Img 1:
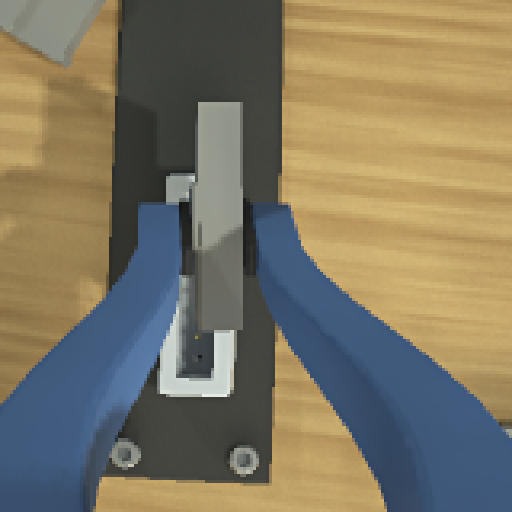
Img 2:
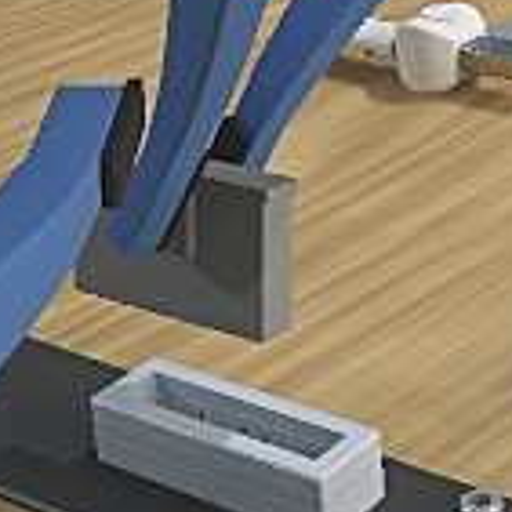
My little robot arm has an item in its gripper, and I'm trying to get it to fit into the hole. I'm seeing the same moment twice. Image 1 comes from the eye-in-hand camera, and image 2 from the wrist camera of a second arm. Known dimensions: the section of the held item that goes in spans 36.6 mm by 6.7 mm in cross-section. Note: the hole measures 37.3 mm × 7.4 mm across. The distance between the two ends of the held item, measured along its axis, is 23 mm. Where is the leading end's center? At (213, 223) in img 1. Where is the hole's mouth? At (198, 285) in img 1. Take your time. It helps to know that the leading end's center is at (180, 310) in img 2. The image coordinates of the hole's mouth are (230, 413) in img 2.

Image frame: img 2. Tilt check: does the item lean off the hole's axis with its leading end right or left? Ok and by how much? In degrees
Left, 6°
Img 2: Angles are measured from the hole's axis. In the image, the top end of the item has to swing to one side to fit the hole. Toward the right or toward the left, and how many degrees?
Toward the left, 6°
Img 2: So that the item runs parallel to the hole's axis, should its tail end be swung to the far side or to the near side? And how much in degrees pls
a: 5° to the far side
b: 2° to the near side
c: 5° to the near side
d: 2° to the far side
c
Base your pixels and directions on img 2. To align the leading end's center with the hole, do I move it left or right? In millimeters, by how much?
Right, 5.7 mm
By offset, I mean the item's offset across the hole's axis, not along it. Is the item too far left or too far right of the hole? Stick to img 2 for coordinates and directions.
left
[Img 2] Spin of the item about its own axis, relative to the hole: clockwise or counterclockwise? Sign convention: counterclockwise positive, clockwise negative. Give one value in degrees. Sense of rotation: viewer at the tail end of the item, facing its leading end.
2
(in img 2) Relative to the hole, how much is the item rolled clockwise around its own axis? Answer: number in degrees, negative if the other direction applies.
-2
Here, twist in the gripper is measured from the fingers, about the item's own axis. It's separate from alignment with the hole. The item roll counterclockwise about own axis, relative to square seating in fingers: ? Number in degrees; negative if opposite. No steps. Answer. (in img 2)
0
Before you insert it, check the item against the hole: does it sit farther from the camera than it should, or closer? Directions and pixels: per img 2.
Farther
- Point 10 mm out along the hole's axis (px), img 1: (193, 284)
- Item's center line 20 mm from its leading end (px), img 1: (219, 216)
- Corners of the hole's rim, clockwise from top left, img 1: (182, 191), (219, 192), (213, 379), (175, 377)
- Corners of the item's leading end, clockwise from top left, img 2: (74, 290), (104, 278), (291, 330), (263, 345)
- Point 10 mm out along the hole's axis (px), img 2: (224, 350)
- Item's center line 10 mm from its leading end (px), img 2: (179, 245)
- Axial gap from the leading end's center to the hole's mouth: 11.9 mm
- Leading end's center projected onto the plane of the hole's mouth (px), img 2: (187, 382)
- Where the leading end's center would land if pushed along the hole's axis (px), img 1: (218, 227)
